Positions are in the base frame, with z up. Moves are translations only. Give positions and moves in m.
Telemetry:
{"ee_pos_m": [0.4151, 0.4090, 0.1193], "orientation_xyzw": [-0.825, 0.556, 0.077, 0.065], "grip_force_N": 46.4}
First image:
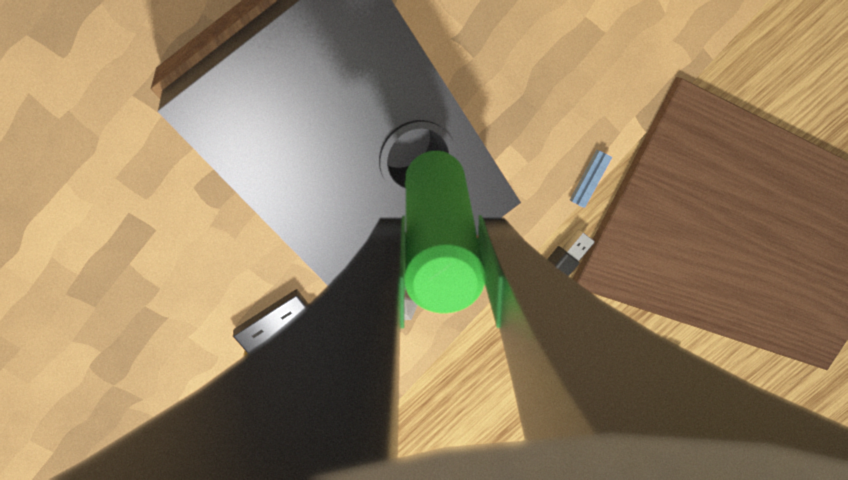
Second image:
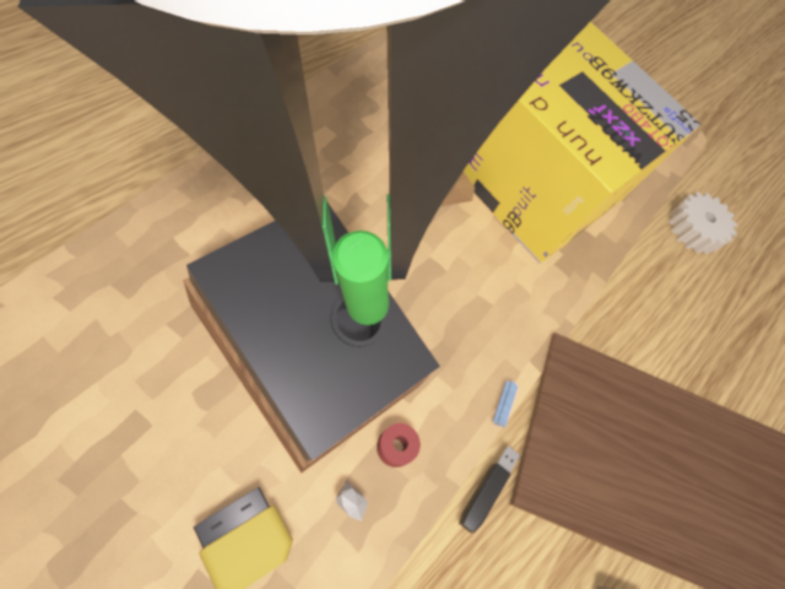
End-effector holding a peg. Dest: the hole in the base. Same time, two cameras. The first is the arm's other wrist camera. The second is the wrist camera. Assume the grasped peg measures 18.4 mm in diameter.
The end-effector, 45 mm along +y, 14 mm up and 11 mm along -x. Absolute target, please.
[0.4041, 0.4540, 0.1333]
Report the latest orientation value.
[-0.825, 0.556, 0.077, 0.065]
